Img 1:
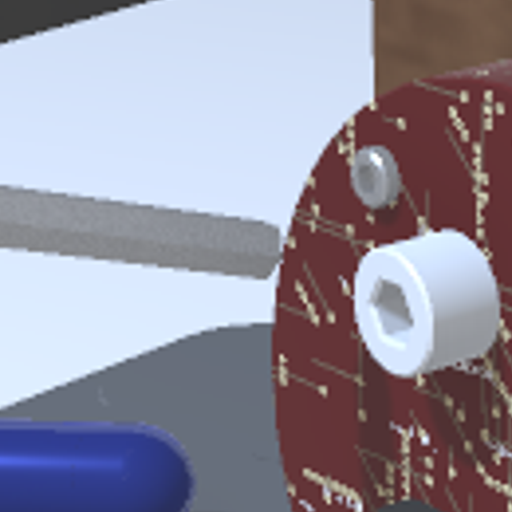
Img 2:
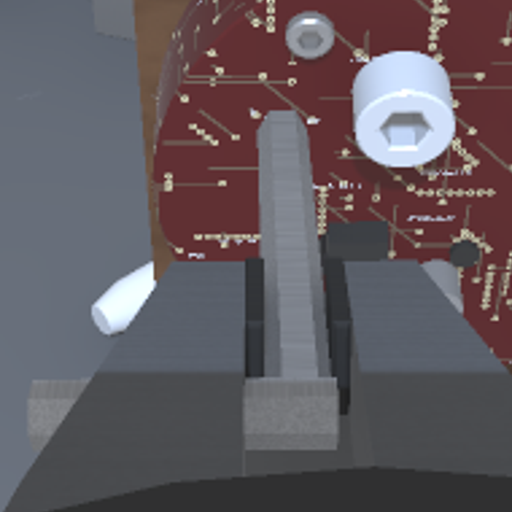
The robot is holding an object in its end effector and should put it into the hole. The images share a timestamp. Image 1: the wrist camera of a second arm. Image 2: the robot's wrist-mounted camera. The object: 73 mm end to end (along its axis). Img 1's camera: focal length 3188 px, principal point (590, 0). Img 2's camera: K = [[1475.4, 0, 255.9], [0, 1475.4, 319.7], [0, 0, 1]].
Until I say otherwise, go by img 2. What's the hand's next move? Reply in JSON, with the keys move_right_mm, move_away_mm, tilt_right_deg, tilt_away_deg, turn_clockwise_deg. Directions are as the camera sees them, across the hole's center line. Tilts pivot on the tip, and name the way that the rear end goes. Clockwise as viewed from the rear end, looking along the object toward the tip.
{"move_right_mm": 16.5, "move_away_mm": 5.1, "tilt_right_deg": -2, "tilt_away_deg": 19, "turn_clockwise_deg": 0}
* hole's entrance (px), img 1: (390, 313)
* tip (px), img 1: (267, 250)
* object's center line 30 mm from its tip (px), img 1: (28, 219)
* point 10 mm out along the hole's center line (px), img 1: (311, 335)
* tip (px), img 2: (282, 129)
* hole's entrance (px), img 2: (405, 131)
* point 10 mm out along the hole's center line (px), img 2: (410, 181)
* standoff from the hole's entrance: 3.6 mm
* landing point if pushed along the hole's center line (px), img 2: (281, 111)
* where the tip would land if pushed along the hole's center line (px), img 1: (294, 243)
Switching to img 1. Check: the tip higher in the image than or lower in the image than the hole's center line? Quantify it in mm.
higher, 9.7 mm
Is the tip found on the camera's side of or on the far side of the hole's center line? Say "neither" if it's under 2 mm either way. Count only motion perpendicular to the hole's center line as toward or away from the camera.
far side
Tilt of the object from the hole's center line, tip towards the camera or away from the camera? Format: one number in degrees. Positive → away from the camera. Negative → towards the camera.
8
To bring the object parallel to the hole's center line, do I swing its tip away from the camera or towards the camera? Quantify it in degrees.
towards, 8 degrees
